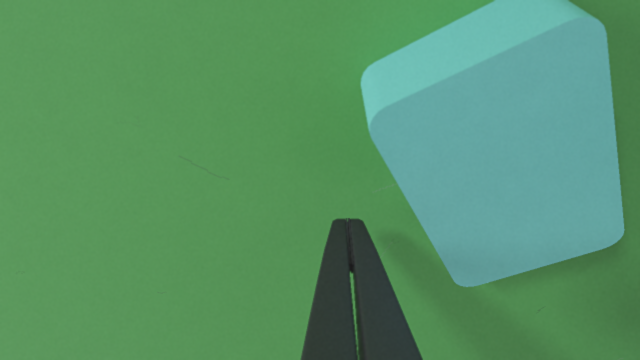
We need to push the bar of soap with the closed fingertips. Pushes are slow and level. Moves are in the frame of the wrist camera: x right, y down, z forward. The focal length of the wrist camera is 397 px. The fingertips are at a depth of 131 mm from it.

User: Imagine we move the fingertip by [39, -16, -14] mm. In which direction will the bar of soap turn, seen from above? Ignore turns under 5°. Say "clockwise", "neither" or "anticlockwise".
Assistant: neither
